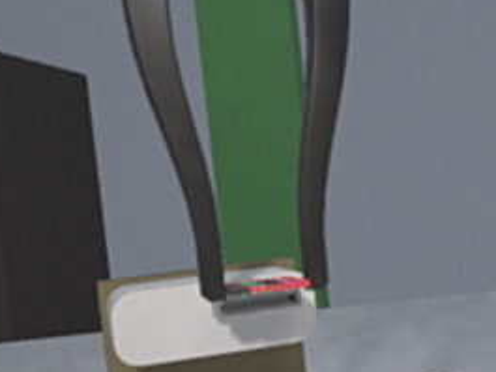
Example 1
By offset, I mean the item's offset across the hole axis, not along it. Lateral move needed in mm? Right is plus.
2.5 mm

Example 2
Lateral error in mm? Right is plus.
-2.5 mm

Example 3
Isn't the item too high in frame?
Yes

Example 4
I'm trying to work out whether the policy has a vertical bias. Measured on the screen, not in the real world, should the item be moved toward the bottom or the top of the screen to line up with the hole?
Bottom
